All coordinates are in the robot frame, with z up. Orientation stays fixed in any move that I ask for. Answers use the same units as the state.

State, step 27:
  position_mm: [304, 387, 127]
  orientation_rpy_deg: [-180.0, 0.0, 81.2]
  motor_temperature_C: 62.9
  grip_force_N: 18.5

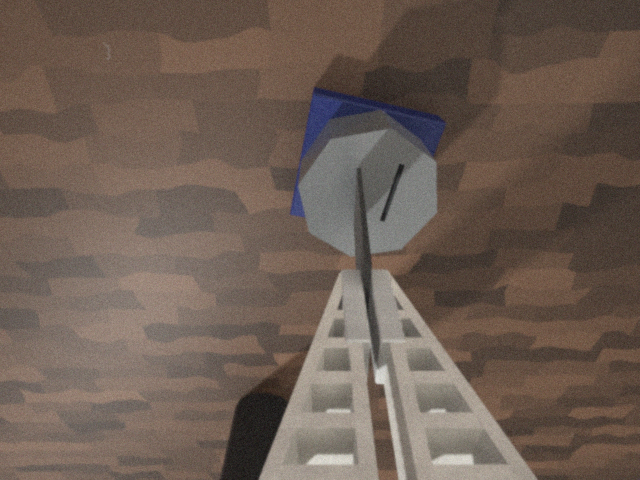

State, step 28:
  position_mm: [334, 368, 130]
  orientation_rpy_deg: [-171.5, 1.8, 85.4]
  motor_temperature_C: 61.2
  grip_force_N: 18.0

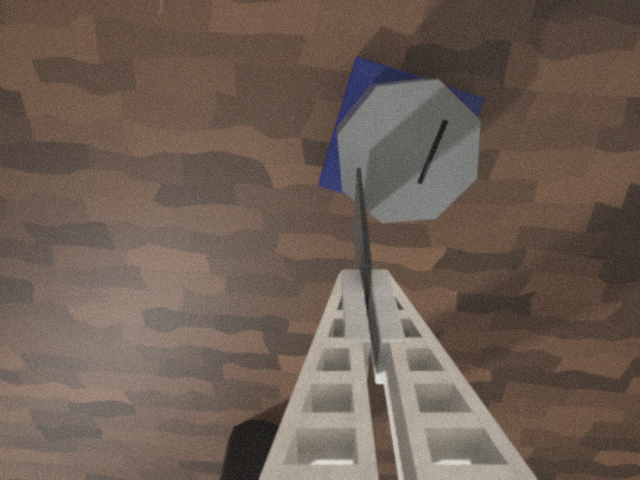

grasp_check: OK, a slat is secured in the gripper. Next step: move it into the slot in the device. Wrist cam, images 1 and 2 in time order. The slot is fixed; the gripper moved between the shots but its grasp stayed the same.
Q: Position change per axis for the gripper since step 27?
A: [30, -19, 3]
